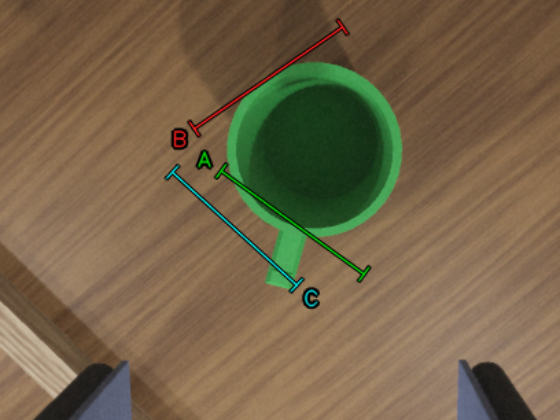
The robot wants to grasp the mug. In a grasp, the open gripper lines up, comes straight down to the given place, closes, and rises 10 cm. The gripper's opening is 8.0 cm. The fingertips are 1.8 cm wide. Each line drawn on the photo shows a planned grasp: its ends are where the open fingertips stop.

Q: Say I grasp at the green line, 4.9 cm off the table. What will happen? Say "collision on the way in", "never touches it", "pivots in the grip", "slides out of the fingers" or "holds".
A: holds
